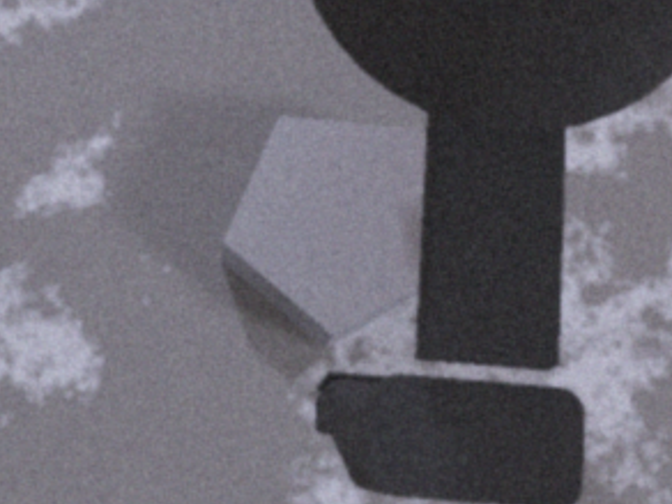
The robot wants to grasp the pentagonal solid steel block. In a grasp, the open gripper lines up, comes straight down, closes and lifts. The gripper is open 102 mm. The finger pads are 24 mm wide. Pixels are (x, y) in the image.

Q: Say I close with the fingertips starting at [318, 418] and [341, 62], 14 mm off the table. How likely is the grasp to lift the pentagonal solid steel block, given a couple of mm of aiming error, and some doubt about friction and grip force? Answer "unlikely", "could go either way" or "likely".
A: likely
